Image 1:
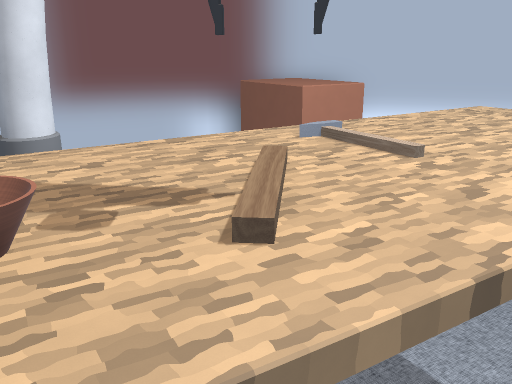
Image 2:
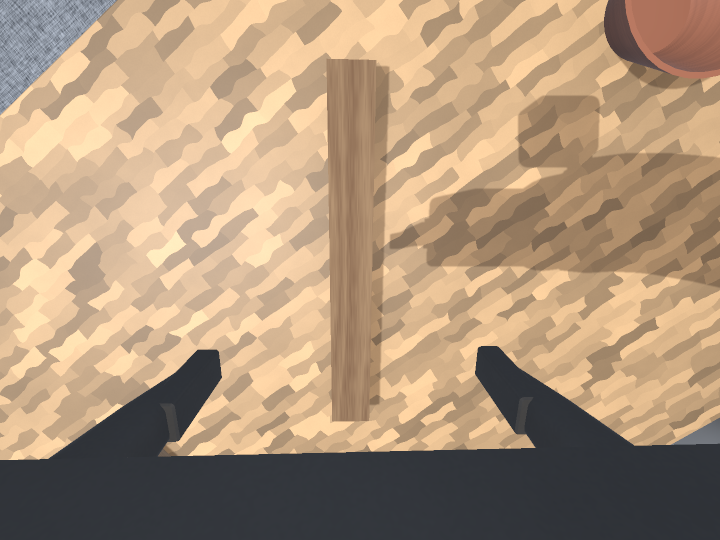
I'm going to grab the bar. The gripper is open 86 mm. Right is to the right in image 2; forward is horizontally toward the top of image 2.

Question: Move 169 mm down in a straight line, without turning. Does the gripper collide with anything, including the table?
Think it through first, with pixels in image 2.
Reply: Path of the gripper's tip: [350, 362] to [349, 257]
Height above the table: 156 mm to -13 mm
After 157 mm, a finger hits the table at [410, 254].
Answer: Yes
